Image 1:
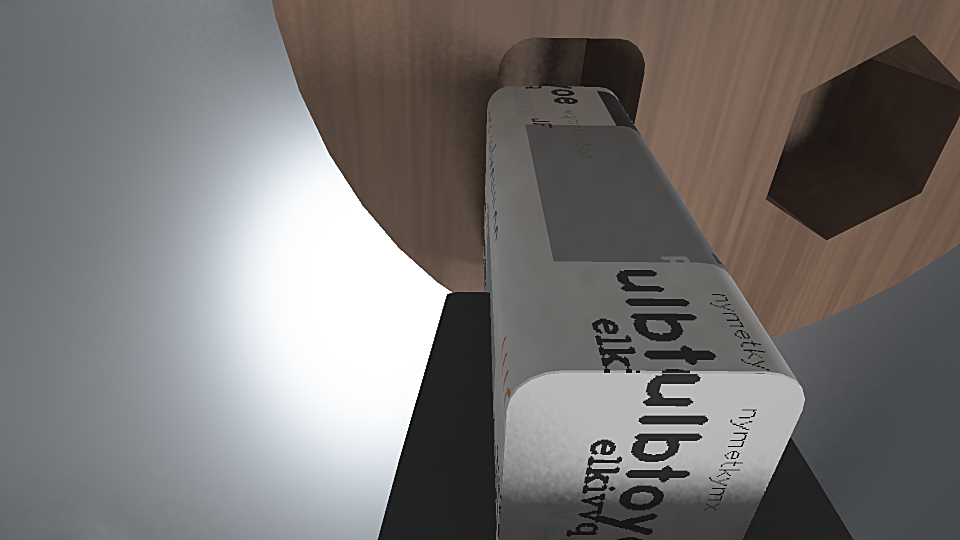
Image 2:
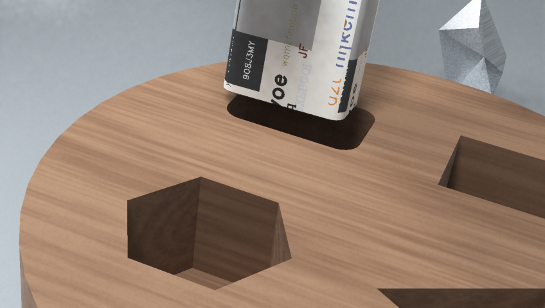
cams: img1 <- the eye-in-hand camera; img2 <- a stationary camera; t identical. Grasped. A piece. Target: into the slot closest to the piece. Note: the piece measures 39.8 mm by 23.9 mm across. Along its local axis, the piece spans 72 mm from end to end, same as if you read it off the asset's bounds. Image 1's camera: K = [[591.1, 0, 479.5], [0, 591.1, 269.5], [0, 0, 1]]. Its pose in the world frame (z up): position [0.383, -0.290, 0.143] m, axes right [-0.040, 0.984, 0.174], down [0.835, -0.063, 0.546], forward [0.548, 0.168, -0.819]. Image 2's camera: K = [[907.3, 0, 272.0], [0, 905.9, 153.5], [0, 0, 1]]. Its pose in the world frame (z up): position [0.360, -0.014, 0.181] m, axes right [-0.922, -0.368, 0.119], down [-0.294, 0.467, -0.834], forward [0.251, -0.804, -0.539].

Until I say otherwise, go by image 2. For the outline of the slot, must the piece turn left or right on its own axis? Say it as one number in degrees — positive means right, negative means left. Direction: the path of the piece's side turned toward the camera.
-1.8

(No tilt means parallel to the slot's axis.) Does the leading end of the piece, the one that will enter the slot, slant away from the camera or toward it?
toward

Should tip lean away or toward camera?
away

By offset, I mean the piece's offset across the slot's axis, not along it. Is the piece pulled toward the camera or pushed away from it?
pushed

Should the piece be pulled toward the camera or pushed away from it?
pulled

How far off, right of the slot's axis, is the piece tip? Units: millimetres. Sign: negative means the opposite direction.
-4.2

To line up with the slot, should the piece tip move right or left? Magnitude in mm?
Right, 4.2 mm

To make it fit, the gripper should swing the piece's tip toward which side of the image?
Right

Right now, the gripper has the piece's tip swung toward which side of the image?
Left
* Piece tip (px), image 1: (546,187)
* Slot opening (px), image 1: (562,154)
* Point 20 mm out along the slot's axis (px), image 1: (596,200)
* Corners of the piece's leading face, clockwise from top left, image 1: (487,85), (622,87), (594,272), (483,271)
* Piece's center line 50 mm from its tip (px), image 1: (587,363)
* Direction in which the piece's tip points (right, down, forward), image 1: [-0.01, -0.56, 0.83]
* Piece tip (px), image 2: (290,94)
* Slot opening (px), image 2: (301,113)
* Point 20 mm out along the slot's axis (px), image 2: (310,56)
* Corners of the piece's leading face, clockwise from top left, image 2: (219,88), (246,69), (359,100), (340,122)
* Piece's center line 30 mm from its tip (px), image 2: (308,3)
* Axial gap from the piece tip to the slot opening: 3.3 mm
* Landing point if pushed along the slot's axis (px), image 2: (289,103)
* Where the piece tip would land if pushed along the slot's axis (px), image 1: (541,180)
